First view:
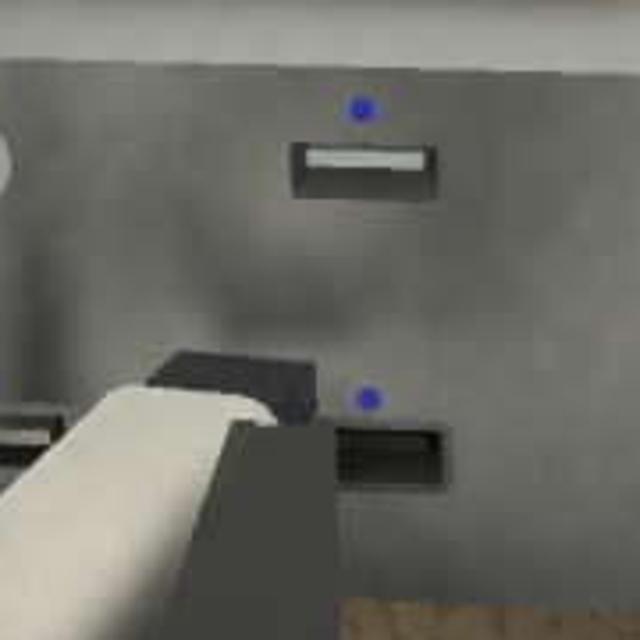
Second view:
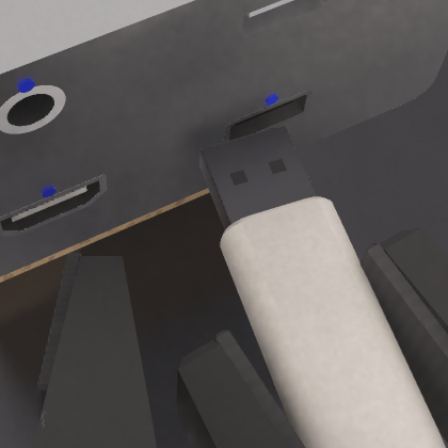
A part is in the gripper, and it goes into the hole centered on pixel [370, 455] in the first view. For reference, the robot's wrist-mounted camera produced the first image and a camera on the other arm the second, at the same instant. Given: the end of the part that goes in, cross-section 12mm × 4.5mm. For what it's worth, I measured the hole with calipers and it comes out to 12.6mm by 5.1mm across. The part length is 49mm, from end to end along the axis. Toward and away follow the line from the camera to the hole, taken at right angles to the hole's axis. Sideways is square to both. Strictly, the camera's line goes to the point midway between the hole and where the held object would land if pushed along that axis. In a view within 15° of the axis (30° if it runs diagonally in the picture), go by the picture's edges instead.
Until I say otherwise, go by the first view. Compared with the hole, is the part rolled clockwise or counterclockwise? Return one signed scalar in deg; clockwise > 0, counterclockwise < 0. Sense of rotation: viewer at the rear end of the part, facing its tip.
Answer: 0
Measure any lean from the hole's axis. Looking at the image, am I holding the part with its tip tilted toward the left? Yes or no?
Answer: No
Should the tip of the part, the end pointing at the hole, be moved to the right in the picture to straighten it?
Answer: No
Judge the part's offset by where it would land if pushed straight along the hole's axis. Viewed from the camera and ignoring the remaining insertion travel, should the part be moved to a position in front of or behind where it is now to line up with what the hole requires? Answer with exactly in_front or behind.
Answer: behind
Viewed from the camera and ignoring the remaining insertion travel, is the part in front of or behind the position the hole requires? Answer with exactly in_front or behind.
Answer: in_front
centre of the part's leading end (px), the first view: (247, 380)
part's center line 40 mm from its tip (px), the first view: (23, 627)
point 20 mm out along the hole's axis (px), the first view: (328, 568)
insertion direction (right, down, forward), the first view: [0.08, -0.31, 0.95]
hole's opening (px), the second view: (267, 118)
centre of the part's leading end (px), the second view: (241, 144)
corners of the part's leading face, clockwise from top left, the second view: (199, 148), (285, 123), (281, 141), (198, 165)
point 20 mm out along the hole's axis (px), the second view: (337, 229)
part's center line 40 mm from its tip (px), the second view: (364, 431)
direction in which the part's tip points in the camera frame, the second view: [-0.32, -0.82, 0.48]
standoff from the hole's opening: 7.0 mm
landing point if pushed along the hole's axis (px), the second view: (217, 104)
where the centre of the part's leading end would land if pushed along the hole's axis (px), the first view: (266, 348)
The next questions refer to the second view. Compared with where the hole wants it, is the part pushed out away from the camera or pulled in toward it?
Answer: Pulled in
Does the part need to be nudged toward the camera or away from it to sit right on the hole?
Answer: Away from it
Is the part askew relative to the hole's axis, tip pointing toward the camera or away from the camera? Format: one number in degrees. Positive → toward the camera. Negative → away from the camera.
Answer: -3
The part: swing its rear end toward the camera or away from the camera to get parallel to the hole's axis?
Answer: away
